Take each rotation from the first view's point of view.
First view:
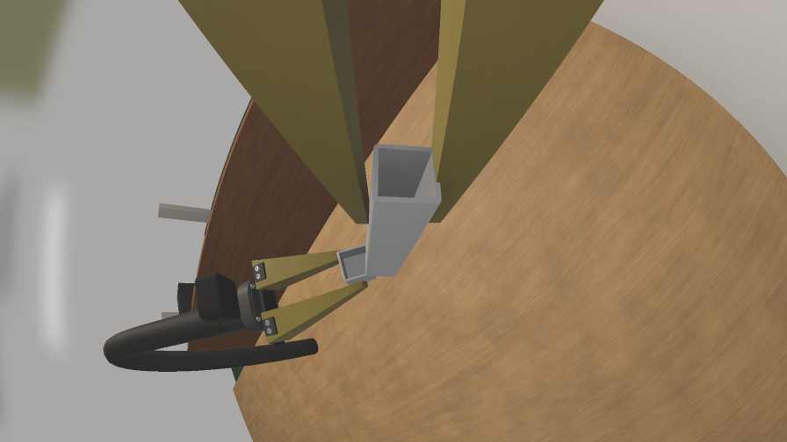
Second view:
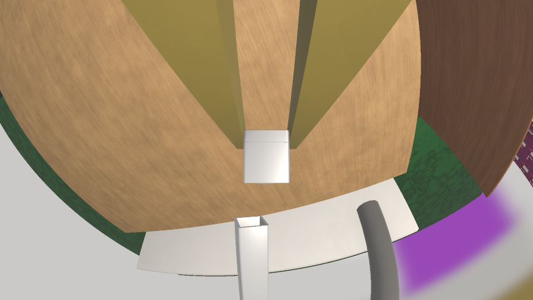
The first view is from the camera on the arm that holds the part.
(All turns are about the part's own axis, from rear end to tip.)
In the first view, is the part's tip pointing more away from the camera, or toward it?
away
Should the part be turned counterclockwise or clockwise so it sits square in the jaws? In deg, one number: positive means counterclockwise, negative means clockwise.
0
